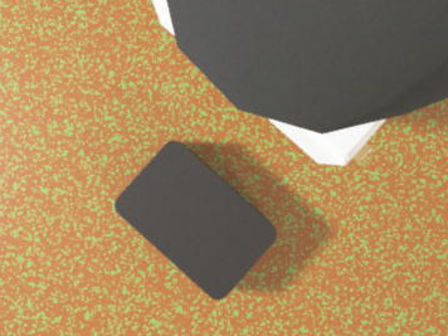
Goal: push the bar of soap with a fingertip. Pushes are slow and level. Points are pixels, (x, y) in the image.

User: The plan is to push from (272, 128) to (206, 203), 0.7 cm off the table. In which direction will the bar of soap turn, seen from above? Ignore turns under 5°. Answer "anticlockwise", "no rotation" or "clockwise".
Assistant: no rotation
